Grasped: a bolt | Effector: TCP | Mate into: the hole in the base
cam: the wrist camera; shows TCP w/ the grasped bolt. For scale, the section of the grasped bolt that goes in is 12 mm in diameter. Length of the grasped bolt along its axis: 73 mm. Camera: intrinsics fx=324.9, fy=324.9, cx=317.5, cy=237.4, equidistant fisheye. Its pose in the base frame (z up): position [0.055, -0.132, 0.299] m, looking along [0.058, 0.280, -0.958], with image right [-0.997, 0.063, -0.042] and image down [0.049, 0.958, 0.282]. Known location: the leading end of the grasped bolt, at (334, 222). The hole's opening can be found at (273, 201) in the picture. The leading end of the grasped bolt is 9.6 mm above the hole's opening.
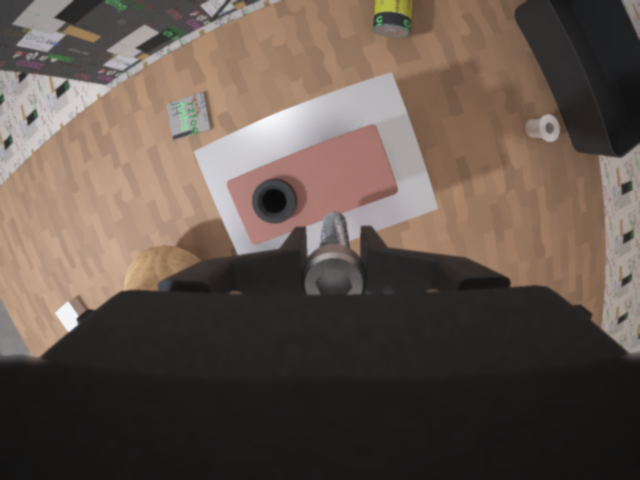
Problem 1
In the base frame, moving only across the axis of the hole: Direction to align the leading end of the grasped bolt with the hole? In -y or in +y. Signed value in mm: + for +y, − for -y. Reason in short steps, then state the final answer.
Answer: Move right ≈ -31.9 mm, along [-1.00, 0.06, 0.00]
Move down in the image ≈ -8.7 mm, along [0.06, 1.00, 0.00]
y: -31.9 × 0.06 + -8.7 × 1.0 = -10.6 mm
So: -10.6
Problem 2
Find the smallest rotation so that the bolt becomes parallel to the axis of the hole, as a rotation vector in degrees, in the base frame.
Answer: [0, -1, 0]
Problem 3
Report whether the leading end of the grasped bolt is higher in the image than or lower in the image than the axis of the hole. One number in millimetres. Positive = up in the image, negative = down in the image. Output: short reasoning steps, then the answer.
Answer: Leading end at (334, 222), hole at (273, 201)
Gap along the axis ≈ 9.6 mm
Pushed straight in, it lands at (334, 218)
Its miss has a component of 16.3 px down in the image
Scale that way ≈ 1.88 px/mm
Offset = 16.3 / 1.88 = 8.7 mm
So: -8.7
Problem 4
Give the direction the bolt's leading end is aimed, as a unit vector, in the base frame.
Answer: [-0.01, 0.00, -1.00]
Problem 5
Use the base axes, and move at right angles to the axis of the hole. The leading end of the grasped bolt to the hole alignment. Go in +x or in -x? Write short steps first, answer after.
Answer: Move right ≈ -31.9 mm, along [-1.00, 0.06, 0.00]
Move down in the image ≈ -8.7 mm, along [0.06, 1.00, 0.00]
x: -31.9 × -1.0 + -8.7 × 0.06 = 31.4 mm
So: +x
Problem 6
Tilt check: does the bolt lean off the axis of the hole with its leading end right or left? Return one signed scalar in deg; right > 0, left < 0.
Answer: 1
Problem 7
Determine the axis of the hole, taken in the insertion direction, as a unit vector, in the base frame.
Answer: [0.00, 0.00, -1.00]
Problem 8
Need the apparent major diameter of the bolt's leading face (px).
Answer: 23 px
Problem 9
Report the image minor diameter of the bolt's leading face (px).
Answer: 22 px
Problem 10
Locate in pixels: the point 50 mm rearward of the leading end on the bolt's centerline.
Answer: (334, 257)
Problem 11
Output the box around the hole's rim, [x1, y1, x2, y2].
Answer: [261, 189, 286, 214]
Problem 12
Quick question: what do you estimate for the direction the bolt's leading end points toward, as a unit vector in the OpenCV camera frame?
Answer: [0.05, -0.28, 0.96]
